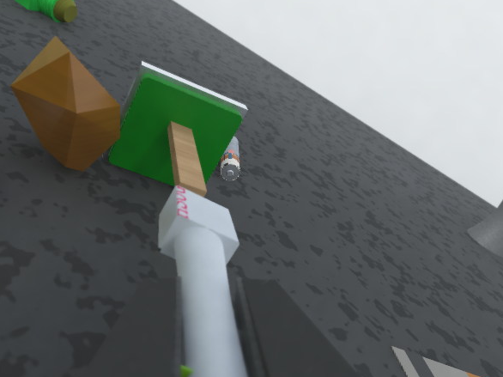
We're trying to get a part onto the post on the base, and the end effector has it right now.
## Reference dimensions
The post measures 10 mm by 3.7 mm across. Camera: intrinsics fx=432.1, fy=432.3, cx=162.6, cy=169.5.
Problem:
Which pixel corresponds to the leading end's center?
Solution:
(193, 213)
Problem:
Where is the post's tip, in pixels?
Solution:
(191, 191)
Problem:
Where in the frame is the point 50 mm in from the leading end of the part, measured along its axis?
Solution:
(209, 325)
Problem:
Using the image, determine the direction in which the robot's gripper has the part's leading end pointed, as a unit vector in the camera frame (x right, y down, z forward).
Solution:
[0.01, -0.34, 0.94]
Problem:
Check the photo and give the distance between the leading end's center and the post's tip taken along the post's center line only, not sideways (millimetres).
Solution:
14.4 mm
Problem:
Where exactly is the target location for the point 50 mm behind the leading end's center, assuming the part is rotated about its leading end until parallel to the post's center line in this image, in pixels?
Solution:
(220, 357)
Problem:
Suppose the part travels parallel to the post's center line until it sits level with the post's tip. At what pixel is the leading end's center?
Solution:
(189, 187)
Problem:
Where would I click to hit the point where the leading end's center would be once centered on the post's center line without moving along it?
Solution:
(196, 216)
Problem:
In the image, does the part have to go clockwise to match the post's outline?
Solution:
No.
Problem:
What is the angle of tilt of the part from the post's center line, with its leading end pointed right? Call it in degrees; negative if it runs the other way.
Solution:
1.1
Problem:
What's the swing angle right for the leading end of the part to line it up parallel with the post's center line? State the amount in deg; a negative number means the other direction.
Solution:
-1.1
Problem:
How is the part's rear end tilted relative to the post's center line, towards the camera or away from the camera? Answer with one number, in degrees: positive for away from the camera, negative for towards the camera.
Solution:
-10.4
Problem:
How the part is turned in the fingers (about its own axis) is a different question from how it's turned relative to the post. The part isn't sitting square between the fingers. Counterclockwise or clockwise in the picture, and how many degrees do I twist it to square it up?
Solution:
Counterclockwise, 27.7°
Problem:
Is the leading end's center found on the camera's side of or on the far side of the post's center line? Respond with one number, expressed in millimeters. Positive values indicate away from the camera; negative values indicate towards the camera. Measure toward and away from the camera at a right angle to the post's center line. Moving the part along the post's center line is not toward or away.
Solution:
-1.5
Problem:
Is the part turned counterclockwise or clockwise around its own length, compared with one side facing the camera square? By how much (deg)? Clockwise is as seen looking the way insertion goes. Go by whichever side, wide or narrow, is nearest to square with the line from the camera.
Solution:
Clockwise, 35.3°
